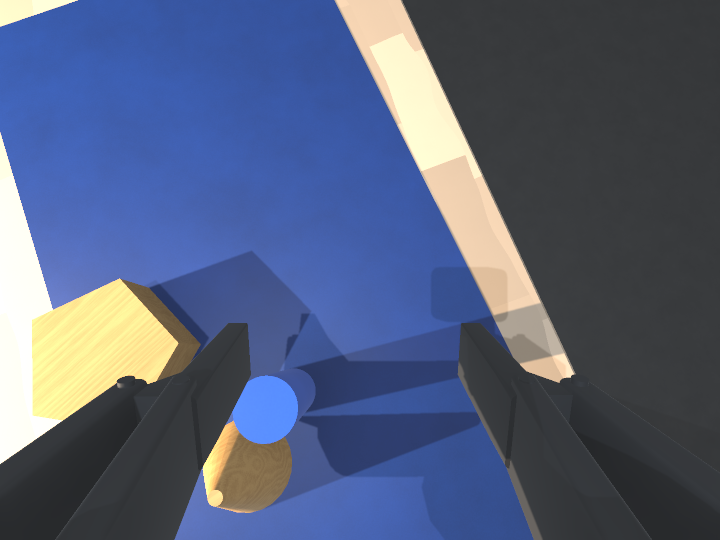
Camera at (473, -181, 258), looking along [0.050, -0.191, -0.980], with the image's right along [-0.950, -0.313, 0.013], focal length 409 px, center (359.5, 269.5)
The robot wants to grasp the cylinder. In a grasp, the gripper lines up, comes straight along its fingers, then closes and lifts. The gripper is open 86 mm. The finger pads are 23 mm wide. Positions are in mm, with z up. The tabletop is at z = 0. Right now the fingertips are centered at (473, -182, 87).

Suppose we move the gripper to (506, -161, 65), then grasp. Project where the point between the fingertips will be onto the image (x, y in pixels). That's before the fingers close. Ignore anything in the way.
(270, 371)

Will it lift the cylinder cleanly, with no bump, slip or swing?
Yes.

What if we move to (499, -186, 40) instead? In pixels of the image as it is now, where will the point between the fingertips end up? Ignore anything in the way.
(310, 326)

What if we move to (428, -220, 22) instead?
(449, 312)

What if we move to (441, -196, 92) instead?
(442, 342)

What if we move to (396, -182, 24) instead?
(487, 395)

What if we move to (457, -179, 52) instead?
(385, 367)

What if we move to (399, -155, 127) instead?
(565, 519)

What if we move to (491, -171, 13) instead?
(320, 358)

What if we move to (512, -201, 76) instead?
(286, 280)
